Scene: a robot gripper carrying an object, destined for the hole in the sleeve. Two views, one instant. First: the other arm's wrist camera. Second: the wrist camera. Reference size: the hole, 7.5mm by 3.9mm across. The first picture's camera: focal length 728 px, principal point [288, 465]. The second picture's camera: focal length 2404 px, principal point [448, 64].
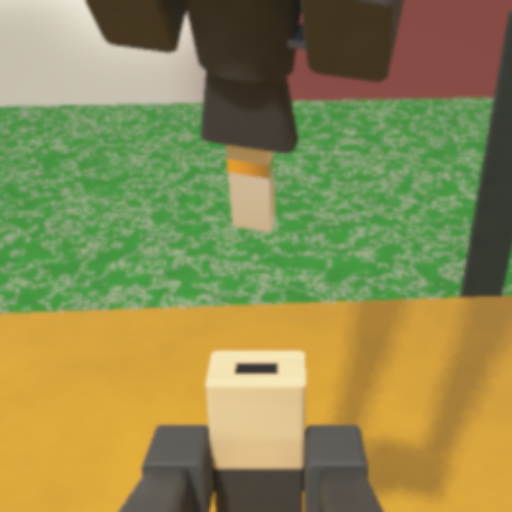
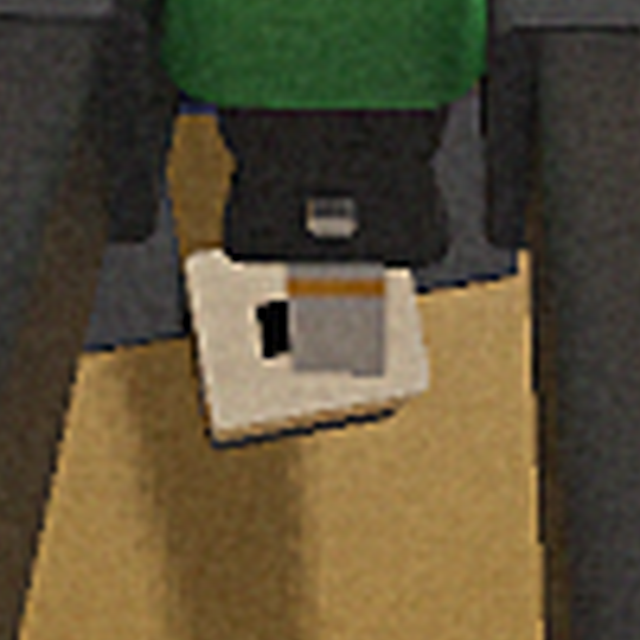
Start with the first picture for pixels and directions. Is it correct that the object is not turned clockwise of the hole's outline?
No

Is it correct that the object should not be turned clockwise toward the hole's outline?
Yes

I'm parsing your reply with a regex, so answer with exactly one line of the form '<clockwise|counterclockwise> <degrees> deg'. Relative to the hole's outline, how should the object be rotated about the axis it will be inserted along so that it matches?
counterclockwise 13 deg

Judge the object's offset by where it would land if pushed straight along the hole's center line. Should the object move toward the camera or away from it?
toward

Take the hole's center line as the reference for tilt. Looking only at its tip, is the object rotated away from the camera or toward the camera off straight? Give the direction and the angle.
Away from the camera, 25°
